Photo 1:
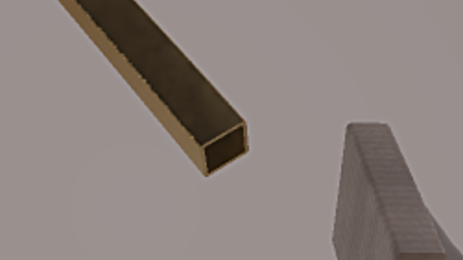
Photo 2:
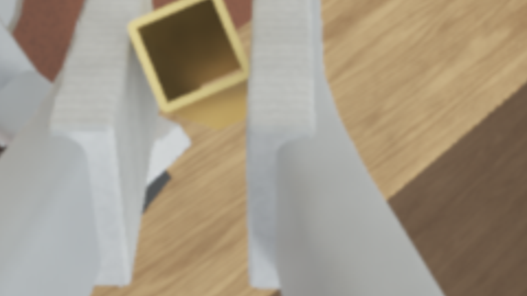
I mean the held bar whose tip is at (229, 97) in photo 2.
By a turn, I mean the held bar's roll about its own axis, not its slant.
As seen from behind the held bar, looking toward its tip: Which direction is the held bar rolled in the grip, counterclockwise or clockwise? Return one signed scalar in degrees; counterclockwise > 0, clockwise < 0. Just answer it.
23
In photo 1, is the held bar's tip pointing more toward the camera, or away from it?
Toward
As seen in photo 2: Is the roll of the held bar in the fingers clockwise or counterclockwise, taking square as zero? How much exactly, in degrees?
23° counterclockwise
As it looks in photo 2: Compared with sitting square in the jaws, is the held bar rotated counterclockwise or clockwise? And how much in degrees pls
23° counterclockwise
